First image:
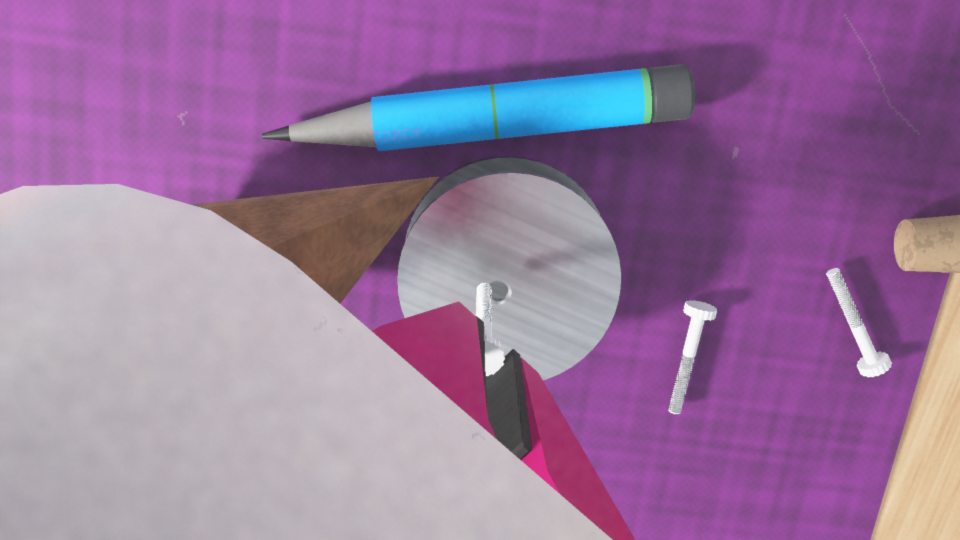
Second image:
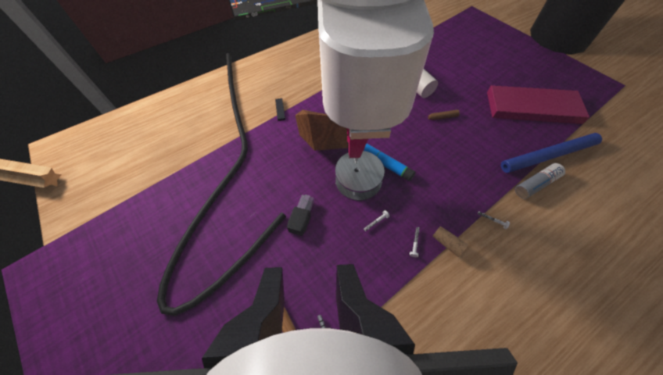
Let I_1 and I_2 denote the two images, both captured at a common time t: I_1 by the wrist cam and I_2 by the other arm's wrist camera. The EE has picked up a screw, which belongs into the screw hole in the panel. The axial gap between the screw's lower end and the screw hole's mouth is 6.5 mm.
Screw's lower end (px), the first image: (484, 289)
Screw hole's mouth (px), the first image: (498, 292)
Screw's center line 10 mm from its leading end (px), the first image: (484, 313)
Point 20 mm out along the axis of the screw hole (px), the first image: (501, 326)
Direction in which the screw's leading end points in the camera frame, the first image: [0.01, -0.43, 0.90]
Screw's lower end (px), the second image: (356, 162)
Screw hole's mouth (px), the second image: (356, 170)
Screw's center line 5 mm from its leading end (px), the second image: (356, 159)
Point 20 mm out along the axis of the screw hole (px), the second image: (357, 157)
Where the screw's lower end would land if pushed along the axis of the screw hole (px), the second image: (356, 166)
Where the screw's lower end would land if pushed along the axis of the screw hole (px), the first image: (484, 279)

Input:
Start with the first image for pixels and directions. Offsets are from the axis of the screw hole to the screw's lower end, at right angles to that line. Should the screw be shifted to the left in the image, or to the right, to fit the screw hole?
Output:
It should be shifted to the right.

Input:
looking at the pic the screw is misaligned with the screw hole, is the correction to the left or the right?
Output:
to the right

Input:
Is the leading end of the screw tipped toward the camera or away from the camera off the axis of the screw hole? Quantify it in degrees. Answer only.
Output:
8° toward

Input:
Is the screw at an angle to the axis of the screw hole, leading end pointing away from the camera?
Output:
No

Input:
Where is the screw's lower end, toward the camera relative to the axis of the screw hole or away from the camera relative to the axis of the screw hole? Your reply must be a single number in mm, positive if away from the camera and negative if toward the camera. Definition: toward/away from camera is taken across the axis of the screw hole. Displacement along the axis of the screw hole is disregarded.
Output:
-3

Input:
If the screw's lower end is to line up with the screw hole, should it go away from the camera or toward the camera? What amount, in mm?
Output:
3 mm away
